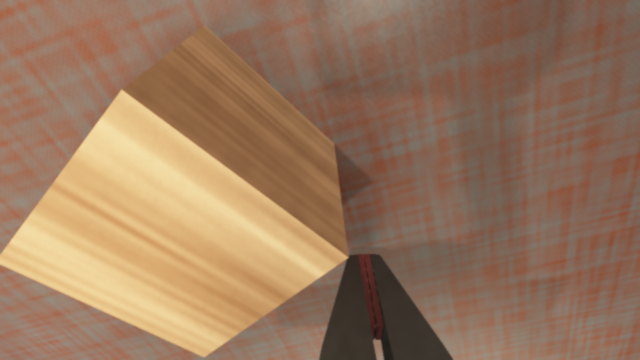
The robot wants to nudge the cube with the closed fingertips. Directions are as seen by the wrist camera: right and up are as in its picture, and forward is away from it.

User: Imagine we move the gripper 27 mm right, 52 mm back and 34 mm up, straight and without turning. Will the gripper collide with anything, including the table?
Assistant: No.

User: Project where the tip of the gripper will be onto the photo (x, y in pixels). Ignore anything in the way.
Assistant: [514, 156]

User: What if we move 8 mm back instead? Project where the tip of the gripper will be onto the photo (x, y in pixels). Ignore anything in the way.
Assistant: [365, 264]

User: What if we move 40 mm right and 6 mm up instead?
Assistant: [472, 242]
